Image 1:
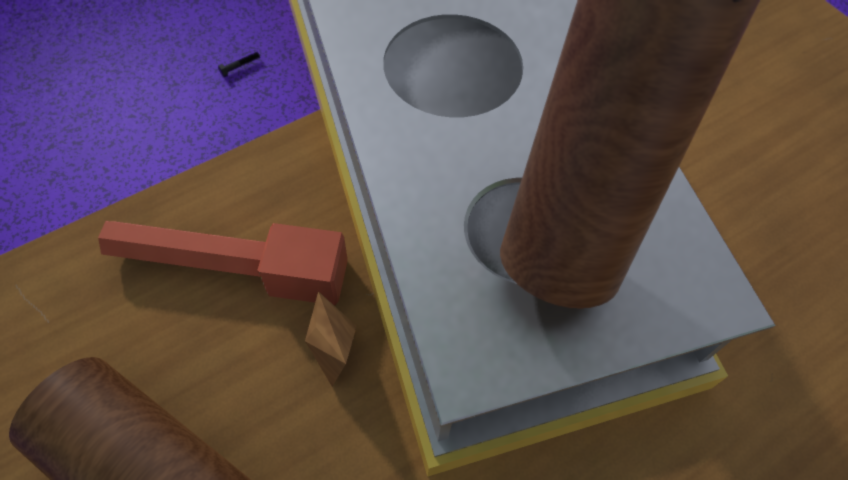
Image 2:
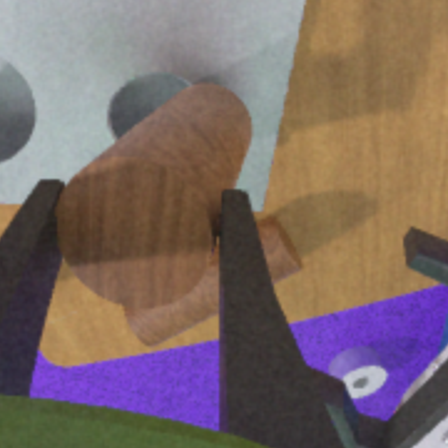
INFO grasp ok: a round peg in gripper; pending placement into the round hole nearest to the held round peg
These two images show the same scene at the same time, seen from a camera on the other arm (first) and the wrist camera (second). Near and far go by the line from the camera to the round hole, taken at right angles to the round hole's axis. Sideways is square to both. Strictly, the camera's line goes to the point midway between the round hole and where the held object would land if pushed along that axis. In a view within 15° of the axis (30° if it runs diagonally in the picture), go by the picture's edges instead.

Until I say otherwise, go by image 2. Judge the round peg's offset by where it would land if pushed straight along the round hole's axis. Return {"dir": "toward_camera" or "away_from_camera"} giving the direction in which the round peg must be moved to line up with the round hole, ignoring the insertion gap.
{"dir": "toward_camera"}

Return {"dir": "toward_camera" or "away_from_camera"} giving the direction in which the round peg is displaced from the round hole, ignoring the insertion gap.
{"dir": "away_from_camera"}

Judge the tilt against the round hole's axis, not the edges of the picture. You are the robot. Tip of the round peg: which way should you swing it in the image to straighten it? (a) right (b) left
b

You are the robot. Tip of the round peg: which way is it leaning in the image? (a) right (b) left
a

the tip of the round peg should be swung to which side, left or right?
left

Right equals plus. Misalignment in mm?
16.2 mm

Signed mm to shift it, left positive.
16.2 mm

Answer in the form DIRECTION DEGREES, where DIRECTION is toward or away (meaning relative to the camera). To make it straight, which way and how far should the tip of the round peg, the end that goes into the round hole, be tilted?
toward 17.3

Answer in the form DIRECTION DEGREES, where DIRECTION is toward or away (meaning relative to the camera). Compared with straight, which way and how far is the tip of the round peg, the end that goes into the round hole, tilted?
away 17.3
